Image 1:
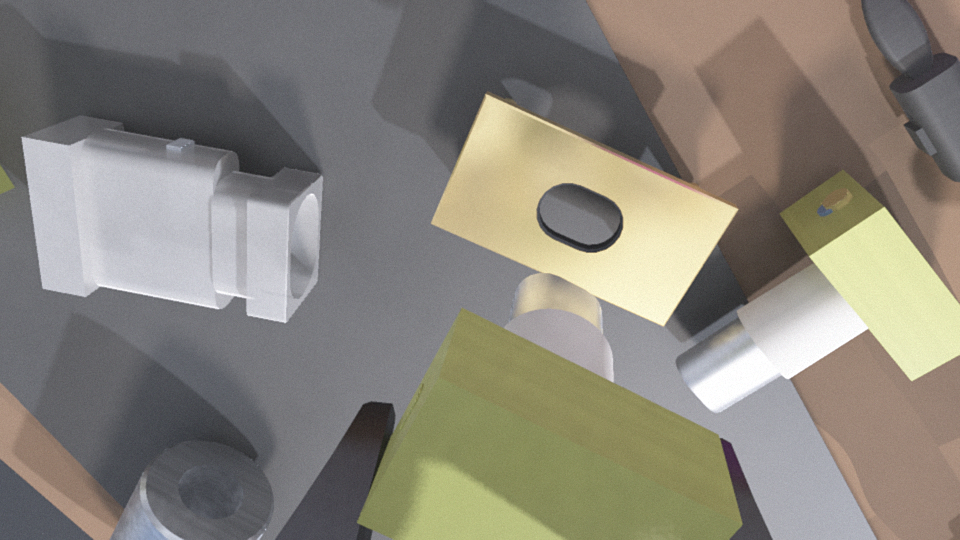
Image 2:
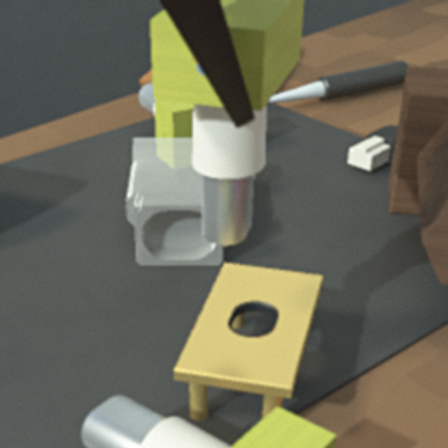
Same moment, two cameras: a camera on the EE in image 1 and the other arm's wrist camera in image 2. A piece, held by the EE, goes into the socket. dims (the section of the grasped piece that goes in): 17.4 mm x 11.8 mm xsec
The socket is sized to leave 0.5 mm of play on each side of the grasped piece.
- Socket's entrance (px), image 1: (579, 218)
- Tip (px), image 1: (557, 305)
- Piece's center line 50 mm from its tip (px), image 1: (543, 484)
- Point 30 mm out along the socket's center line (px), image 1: (579, 277)
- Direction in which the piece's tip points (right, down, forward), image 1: [0.13, -0.42, 0.90]
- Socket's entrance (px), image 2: (253, 318)
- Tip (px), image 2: (227, 230)
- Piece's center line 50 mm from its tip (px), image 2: (231, 34)
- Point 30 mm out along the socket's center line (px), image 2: (258, 224)
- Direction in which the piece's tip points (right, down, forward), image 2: [-0.01, 0.77, 0.64]
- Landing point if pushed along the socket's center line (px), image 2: (225, 313)
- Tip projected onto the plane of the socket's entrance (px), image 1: (561, 250)
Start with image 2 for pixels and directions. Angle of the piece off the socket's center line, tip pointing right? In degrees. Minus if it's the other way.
0
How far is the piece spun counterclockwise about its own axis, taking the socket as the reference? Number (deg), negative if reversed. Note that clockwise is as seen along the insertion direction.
-3
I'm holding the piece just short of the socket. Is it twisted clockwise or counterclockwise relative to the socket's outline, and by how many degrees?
Clockwise, 3 degrees.
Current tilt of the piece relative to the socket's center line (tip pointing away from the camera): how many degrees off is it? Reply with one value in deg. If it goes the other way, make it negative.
0
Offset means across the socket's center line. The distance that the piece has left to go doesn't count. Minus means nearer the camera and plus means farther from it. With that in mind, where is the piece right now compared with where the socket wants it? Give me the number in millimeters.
+2.1 mm
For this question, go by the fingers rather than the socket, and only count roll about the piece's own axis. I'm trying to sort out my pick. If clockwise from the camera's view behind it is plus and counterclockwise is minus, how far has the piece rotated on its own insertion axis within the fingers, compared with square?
24°
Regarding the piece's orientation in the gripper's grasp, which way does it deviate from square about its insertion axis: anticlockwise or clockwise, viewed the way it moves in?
Clockwise
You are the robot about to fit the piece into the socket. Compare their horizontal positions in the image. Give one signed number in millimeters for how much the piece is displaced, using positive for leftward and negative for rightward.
+8.3 mm
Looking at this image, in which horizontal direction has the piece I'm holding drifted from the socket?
To the left.
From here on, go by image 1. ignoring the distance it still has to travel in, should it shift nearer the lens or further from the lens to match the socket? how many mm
nearer the lens, 7.7 mm
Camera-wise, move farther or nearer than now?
Nearer
